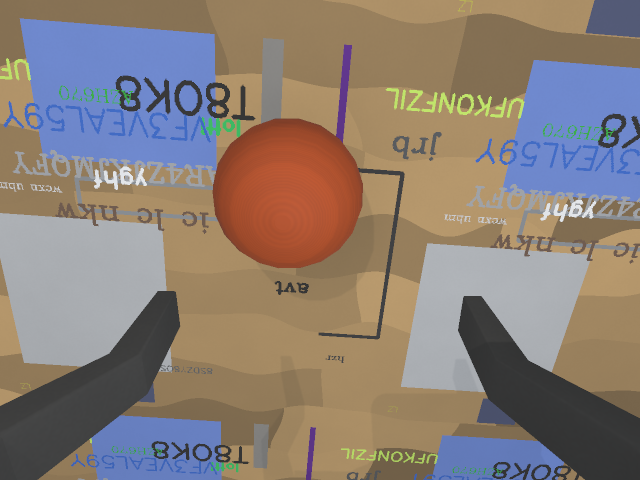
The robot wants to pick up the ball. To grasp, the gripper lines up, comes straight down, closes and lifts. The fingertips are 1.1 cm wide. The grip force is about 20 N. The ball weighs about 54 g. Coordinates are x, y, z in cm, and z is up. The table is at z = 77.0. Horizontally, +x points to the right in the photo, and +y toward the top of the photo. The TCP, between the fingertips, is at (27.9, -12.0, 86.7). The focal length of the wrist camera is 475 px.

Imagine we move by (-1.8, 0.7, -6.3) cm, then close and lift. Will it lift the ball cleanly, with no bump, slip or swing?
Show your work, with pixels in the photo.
Open fingertips: (174, 197) and (366, 200)
Their height above the table: 3.4 cm
Way in: clear.
The fingers overlap it by 2.2 cm from their tips.
Width at the pads: 5.3 cm
Once gripped, the pads press on it about 10° from head-on.
Weight: about 54 g
Center of mass: (288, 194), 0.1 cm horizontally from the middle of where it's gripped
The pads can hold that.
Answer: Yes

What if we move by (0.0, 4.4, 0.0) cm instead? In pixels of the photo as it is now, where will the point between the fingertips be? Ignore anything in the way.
(319, 135)

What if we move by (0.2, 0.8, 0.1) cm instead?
(328, 286)

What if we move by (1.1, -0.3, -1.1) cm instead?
(361, 301)

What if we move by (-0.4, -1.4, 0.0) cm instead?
(303, 356)

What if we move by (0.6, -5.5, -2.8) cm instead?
(338, 401)

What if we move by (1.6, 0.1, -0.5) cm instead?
(380, 298)

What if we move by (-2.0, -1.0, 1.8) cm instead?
(229, 396)
